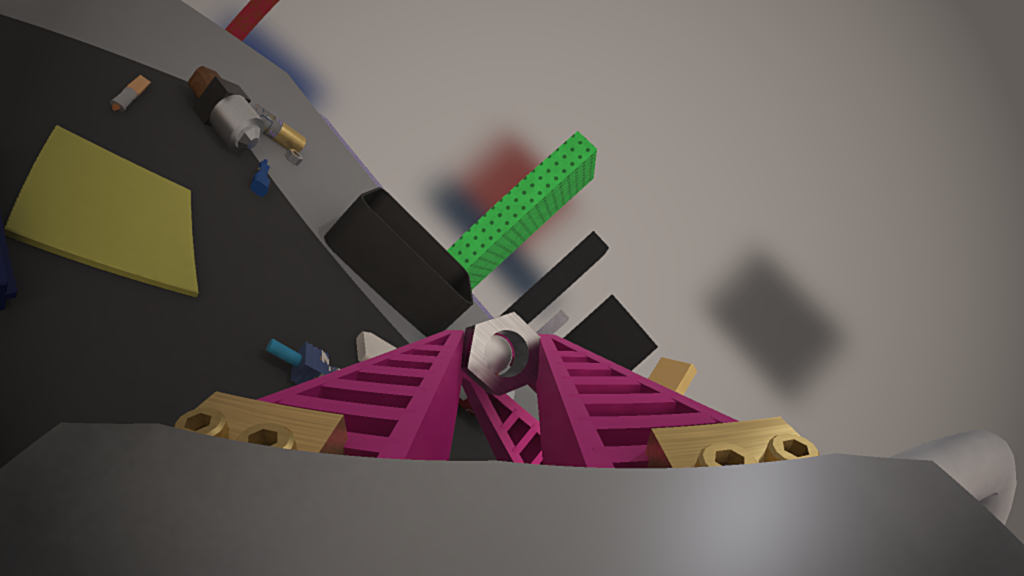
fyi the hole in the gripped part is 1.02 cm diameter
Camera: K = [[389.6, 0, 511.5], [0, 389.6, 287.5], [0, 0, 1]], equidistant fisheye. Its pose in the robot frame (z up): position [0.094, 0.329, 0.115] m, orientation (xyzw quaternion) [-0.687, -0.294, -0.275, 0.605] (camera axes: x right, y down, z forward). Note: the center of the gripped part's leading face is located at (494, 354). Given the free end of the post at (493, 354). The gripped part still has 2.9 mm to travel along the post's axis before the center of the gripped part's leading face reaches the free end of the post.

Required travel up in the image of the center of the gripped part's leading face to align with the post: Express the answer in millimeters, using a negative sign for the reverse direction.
0

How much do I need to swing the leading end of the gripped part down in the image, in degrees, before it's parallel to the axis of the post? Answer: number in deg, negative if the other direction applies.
0.8

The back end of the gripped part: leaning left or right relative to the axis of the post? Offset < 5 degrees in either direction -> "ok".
Right

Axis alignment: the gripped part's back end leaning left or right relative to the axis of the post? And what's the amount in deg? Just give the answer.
Right, 7.5 degrees

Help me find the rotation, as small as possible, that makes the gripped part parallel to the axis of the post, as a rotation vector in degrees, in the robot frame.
[5, -2, -5]

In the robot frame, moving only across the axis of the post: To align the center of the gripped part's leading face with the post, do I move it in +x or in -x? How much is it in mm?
0 mm

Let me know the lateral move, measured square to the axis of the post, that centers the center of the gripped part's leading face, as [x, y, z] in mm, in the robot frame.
[0.2, 0.1, 0.2]

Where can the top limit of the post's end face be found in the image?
(493, 334)

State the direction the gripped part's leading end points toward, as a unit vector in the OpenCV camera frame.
[-0.36, 0.17, 0.92]

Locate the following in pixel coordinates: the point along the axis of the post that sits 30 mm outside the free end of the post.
(528, 349)

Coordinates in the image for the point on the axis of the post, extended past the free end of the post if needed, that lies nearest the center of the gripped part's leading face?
(495, 353)

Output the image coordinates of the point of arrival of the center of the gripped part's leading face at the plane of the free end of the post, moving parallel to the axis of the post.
(491, 354)
